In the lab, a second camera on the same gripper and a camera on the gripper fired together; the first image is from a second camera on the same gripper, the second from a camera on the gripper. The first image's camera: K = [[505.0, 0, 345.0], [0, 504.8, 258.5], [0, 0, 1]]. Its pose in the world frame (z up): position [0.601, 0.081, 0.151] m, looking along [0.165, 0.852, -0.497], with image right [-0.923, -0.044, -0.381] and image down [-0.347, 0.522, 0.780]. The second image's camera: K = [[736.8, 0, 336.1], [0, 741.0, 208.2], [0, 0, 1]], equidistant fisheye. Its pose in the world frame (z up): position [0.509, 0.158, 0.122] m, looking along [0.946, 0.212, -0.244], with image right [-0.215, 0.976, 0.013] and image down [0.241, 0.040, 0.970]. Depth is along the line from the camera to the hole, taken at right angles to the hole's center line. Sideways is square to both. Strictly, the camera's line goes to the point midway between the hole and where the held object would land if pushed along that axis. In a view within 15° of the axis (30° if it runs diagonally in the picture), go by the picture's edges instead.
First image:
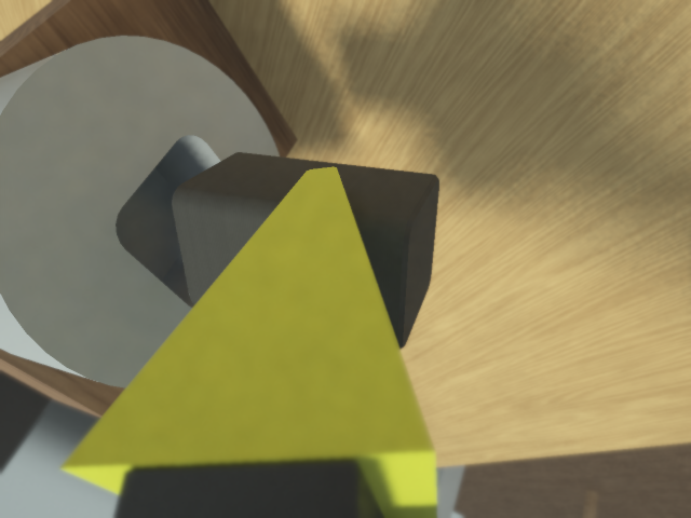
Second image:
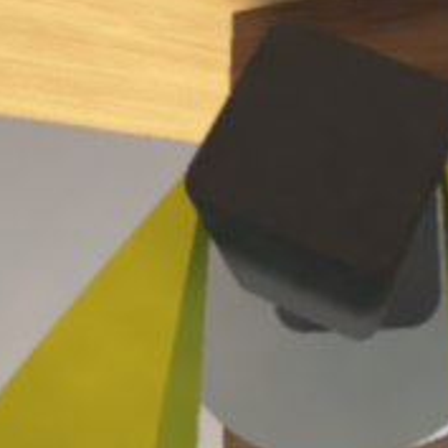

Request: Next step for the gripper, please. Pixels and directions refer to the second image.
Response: Swing the grasped part's tail end 14° down in the image and 13° away from the camera, pivoting on its leading end. Turn it 25° counterclockwise, as seen from its tail end. Shift the grasped part 2.9 mm up in the image. Then guide it straight in.
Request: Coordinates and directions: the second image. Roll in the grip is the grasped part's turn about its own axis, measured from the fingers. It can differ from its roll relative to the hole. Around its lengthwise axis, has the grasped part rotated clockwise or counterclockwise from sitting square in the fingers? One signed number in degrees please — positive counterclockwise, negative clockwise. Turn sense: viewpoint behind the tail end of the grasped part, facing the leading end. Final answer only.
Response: -25
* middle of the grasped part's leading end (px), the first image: (216, 226)
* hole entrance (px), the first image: (198, 223)
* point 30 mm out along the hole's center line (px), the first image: (278, 222)
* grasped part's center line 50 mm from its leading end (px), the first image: (403, 257)
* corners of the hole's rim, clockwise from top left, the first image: (191, 123), (267, 219), (204, 320), (103, 230)
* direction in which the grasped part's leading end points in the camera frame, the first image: [-0.94, -0.16, 0.30]
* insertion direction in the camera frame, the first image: [-0.81, -0.03, 0.58]
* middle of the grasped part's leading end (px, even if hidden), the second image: (330, 246)
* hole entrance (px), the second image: (353, 243)
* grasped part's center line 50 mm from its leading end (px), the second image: (328, 150)
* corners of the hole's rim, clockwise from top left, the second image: (274, 169), (434, 151), (442, 326), (273, 333)
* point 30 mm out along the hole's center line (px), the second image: (305, 213)
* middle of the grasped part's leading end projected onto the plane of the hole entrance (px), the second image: (346, 254)
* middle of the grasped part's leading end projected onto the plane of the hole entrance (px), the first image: (189, 226)
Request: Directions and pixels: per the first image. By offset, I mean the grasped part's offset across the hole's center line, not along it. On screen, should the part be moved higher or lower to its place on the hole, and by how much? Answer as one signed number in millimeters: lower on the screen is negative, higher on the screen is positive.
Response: +0.6 mm
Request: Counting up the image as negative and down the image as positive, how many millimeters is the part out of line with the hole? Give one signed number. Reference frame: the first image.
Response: +0.6 mm
